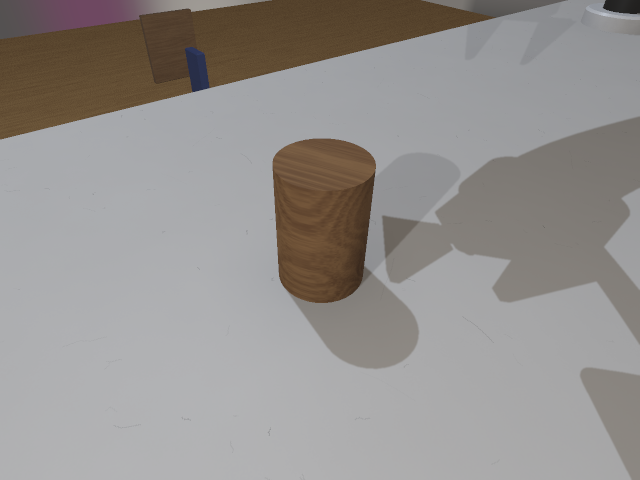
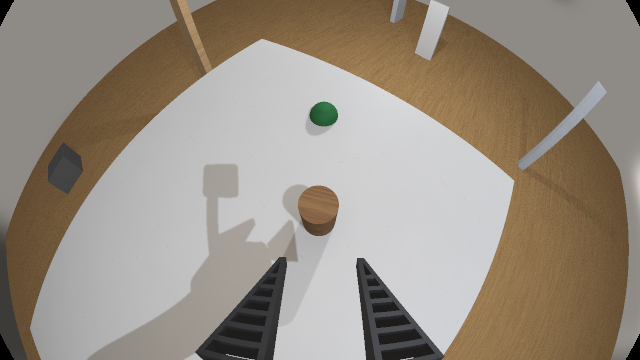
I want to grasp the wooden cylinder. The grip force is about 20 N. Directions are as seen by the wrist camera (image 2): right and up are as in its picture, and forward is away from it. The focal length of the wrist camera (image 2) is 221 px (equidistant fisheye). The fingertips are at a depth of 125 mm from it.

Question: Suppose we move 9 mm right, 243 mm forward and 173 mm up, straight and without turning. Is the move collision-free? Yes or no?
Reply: No

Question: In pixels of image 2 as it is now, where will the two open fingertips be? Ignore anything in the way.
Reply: (313, 108) and (338, 108)
